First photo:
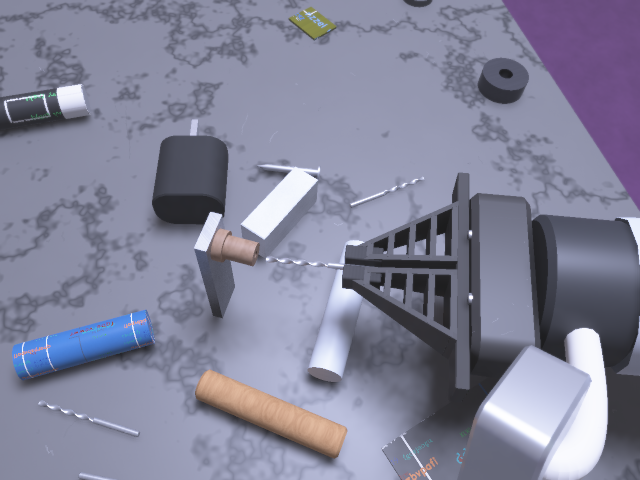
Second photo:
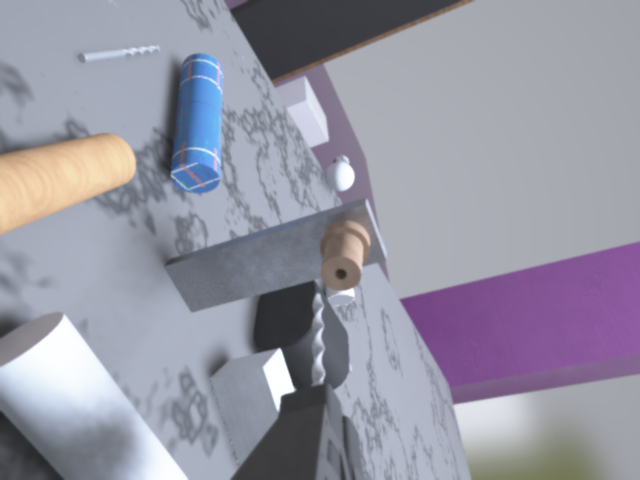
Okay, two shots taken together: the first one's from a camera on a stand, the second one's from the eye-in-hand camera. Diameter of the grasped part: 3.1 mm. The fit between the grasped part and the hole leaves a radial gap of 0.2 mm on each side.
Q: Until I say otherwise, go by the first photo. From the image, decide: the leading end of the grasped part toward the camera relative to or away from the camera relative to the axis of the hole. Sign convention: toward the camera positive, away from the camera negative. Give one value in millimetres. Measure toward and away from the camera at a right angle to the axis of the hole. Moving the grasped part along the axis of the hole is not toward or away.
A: -8.3
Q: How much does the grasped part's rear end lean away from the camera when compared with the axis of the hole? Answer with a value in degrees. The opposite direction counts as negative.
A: -0.8
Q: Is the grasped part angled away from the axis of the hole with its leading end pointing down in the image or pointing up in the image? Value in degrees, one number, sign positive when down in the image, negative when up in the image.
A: +8.7
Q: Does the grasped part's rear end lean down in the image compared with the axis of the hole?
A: no
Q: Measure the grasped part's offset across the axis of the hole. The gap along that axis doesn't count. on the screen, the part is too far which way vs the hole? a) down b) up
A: a
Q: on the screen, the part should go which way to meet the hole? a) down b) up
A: b
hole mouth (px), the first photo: (255, 254)
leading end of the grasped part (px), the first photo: (266, 259)
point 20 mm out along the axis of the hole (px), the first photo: (295, 265)
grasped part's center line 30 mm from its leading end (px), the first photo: (326, 265)
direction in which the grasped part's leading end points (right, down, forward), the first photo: [-0.99, -0.10, 0.10]
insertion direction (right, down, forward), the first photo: [-0.96, -0.25, 0.10]
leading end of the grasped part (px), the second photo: (318, 297)
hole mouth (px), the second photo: (340, 274)
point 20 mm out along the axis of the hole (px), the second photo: (334, 316)
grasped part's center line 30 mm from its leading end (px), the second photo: (318, 382)
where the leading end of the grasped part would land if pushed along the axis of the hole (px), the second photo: (319, 289)
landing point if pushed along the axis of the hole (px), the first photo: (258, 257)
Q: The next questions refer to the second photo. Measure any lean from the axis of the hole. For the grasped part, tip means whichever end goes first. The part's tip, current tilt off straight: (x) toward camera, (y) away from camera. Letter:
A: x
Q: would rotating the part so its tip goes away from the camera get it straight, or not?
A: yes
